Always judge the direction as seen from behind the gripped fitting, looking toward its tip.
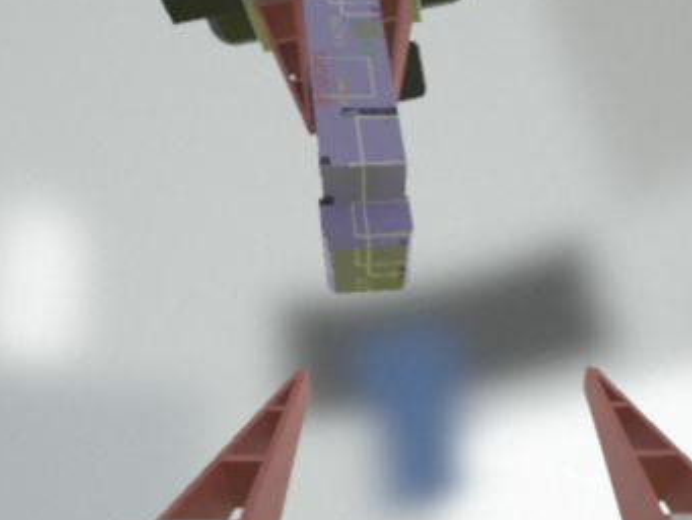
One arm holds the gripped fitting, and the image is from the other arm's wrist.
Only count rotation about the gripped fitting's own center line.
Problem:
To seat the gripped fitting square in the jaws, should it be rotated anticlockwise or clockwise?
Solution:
Clockwise
